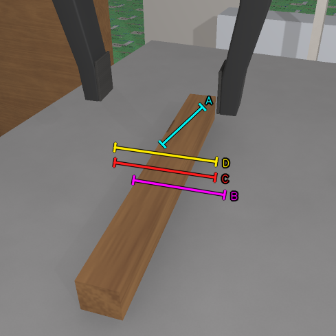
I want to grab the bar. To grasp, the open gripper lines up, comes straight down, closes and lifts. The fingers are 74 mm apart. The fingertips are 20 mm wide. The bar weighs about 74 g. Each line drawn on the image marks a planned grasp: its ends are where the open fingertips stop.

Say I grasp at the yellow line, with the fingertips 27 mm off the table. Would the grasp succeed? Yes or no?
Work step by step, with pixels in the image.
Open fingertips: (114, 147) and (216, 161)
Way in: clear.
Between the pads: nothing. They close 4 mm short of it.
Answer: No
